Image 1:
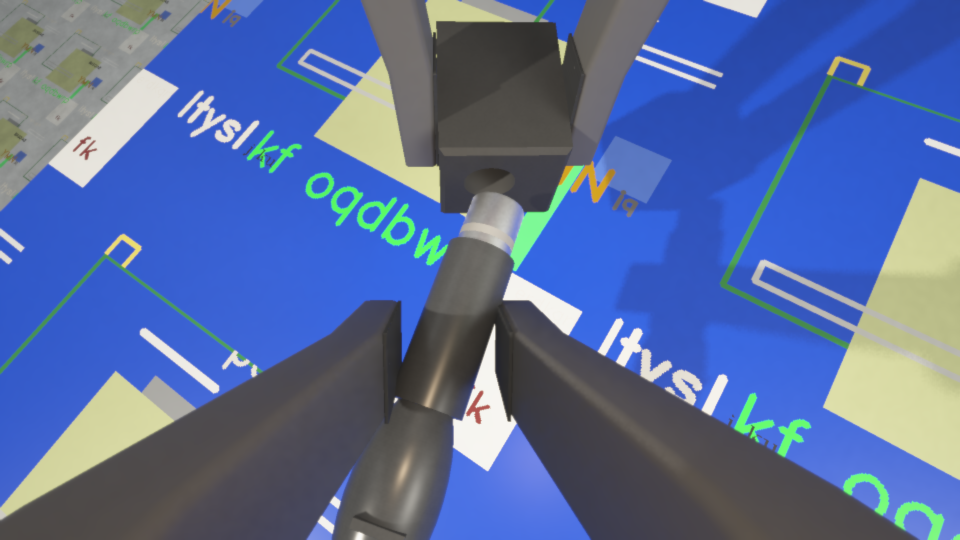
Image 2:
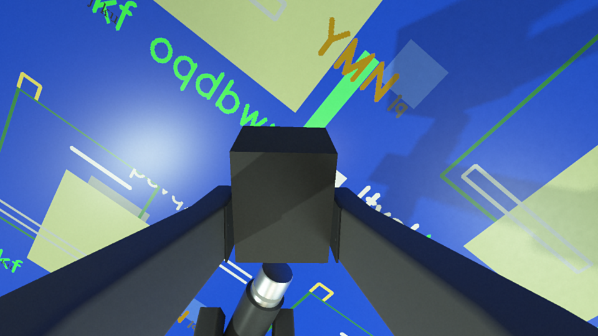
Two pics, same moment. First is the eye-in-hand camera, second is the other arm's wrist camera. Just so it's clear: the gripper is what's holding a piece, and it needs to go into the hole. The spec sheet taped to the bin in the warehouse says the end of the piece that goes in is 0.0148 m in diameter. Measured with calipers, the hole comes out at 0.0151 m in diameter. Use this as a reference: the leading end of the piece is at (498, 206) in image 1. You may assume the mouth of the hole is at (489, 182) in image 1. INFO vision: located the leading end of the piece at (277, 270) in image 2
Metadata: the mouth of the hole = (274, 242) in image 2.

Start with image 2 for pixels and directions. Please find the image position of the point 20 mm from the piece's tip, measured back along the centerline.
(261, 300)

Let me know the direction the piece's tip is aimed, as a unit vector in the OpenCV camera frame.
[0.39, -0.83, -0.39]

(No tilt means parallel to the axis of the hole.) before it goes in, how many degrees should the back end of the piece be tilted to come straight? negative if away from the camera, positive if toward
+4°

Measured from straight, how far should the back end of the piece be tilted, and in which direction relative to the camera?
4°, toward the camera

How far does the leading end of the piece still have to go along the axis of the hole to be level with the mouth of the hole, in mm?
11 mm

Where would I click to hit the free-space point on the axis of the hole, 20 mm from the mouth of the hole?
(274, 278)

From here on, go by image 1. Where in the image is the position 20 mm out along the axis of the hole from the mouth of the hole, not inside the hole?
(493, 245)

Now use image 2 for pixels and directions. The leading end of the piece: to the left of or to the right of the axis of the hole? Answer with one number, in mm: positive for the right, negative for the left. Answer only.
+2

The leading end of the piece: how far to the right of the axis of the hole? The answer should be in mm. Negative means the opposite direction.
+2

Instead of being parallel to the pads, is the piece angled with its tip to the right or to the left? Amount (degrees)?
20 degrees right

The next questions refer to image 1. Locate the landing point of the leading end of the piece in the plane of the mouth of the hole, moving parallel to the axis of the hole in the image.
(496, 173)

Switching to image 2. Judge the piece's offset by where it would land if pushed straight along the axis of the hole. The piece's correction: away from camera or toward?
Away from the camera.

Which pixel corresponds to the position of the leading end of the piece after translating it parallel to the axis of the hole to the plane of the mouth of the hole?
(277, 249)
